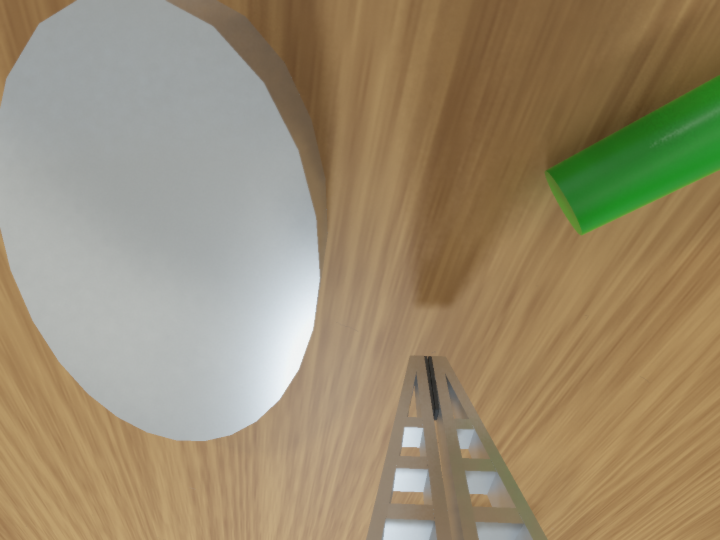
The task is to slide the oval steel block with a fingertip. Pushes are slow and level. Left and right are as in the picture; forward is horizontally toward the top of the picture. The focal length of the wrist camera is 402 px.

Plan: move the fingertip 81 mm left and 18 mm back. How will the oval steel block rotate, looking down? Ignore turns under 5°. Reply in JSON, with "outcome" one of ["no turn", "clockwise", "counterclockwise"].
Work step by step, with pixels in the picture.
The push goes from [426, 361] to [164, 393].
In the picture, it goes mostly left.
The center of mass is at [183, 276]. Projected to the push's height, it's at [181, 280].
The push's line passes below the center of mass.
Pushing left, below the center of mass, turns it clockwise.
Answer: {"outcome": "clockwise"}

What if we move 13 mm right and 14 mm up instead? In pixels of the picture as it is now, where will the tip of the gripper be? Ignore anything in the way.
[483, 404]

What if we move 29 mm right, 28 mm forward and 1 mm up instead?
[560, 291]
